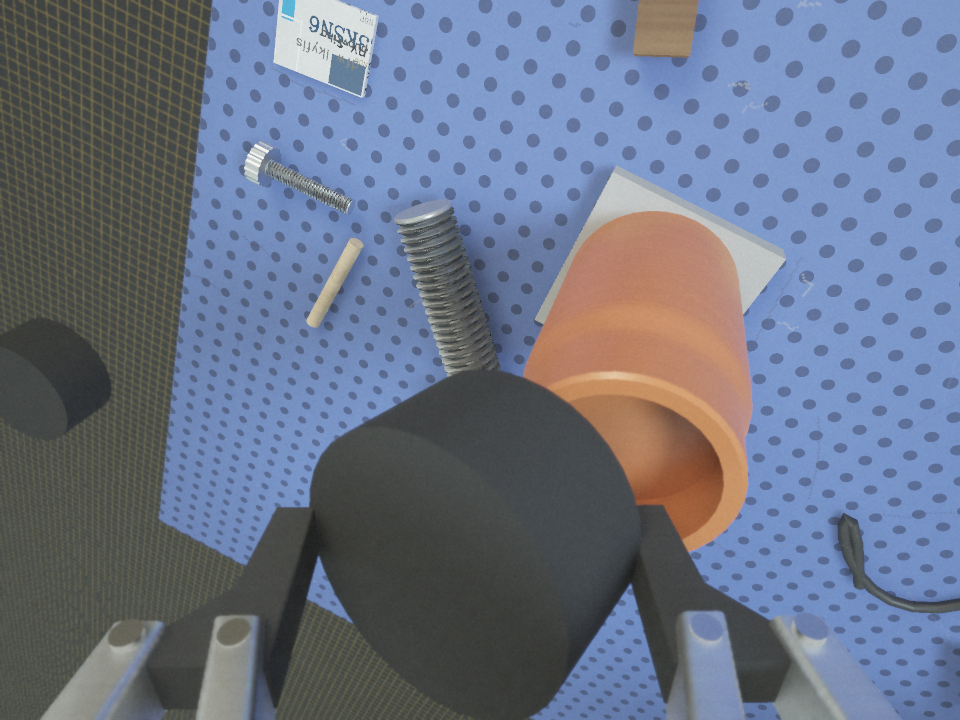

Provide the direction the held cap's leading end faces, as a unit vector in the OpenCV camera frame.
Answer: [0.57, -0.32, 0.75]
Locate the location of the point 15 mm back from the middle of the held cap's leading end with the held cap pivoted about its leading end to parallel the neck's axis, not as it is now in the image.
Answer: (489, 556)
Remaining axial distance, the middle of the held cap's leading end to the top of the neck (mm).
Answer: 11 mm
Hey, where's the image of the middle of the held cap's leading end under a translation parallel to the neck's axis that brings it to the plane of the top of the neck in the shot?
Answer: (523, 463)
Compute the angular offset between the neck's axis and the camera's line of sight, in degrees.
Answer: 40.9
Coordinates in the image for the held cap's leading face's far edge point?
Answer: (487, 591)
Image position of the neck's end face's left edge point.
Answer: (508, 444)
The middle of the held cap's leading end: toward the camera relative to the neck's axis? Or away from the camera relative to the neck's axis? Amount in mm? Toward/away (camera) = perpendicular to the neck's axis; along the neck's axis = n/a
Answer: 4 mm away
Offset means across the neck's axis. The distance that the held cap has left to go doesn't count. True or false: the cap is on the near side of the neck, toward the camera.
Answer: False
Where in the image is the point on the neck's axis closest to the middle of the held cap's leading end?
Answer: (612, 514)
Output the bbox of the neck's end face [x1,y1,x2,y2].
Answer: [507, 379, 742, 559]
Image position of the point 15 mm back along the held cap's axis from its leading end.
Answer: (465, 539)
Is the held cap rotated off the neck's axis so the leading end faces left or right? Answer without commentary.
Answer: right
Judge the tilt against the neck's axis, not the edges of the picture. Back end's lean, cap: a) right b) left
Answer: b
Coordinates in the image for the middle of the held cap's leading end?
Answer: (510, 498)
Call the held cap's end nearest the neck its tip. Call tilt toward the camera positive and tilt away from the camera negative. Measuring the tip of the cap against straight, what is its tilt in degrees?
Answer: -5.1°
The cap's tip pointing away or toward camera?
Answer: away
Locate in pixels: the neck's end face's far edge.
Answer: (593, 552)
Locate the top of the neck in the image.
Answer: (618, 476)
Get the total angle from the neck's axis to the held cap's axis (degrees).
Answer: 19.8
